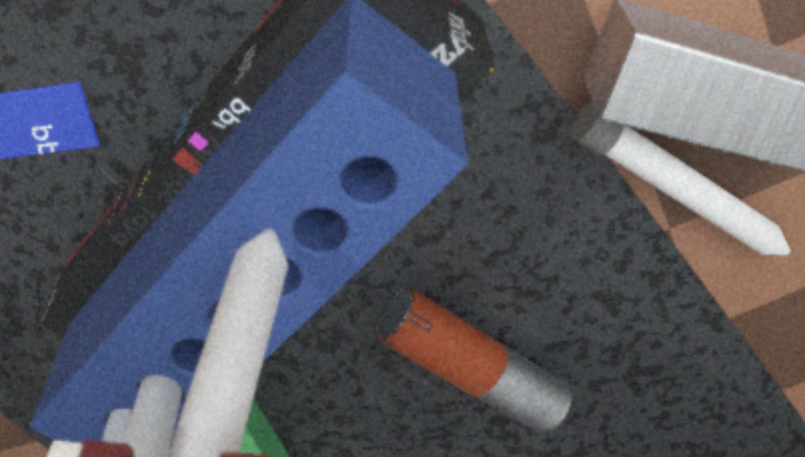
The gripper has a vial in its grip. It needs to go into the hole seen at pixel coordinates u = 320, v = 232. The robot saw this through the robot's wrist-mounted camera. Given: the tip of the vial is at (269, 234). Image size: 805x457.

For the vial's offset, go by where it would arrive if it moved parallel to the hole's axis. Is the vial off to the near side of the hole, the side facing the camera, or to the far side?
near

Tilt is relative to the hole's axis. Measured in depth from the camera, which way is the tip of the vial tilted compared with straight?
Toward the camera

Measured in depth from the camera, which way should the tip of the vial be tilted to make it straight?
Away from the camera

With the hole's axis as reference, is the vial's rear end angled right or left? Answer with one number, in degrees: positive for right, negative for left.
-5

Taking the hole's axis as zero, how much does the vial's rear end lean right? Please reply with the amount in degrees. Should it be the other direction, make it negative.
-5

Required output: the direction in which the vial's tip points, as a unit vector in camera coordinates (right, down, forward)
[0.08, -0.46, 0.88]

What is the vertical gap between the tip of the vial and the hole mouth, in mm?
7 mm

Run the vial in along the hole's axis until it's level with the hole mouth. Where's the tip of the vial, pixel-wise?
(273, 215)

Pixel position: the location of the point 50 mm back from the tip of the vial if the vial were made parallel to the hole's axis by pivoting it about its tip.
(237, 425)
